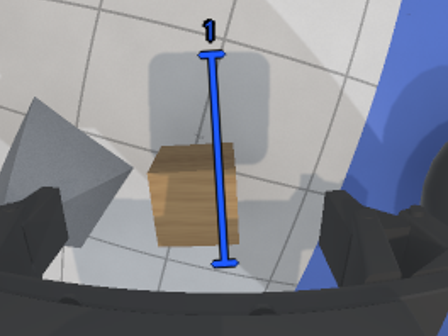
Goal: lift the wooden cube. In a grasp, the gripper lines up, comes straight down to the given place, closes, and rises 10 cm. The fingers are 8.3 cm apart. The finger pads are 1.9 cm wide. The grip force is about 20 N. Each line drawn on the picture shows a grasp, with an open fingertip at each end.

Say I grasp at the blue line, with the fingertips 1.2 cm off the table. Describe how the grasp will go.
It's held firmly, and lifts cleanly.
